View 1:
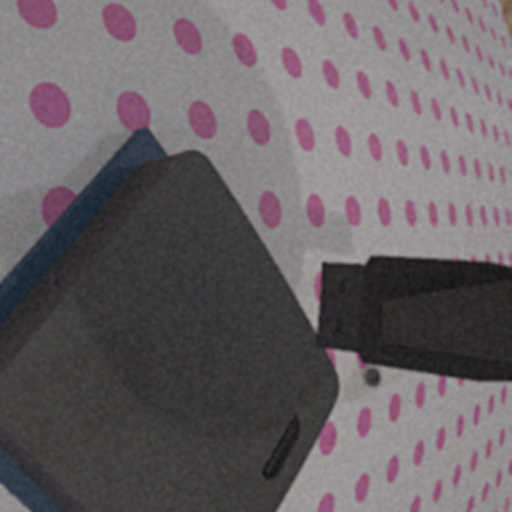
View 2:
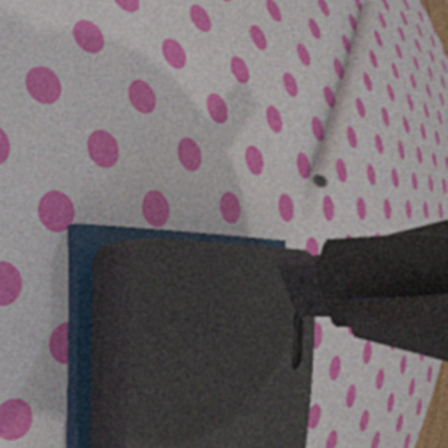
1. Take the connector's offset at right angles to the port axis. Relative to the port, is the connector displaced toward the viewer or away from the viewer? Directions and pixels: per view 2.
Toward the viewer
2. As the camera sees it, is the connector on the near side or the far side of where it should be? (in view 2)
the near side
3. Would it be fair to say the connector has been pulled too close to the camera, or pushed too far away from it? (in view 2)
pulled
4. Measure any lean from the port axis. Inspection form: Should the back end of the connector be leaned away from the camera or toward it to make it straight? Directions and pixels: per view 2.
The back end should be leaned 8.6° toward the camera.
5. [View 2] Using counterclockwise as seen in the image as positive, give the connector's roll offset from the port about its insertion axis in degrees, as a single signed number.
44.1
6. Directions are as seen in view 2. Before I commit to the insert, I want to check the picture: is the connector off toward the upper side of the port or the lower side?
It's off toward the upper side in the picture.
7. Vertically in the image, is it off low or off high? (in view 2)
High
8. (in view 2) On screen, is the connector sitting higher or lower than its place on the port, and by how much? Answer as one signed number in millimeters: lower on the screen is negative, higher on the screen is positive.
+12.5 mm
